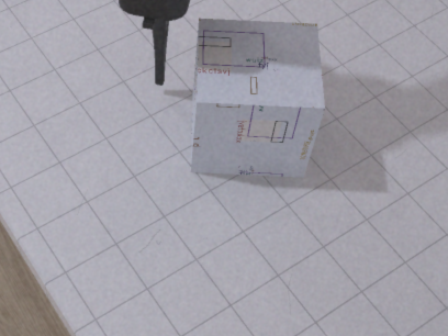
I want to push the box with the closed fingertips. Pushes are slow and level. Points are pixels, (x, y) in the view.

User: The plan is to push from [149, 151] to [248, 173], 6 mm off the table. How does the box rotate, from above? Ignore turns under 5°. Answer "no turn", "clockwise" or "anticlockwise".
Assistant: anticlockwise
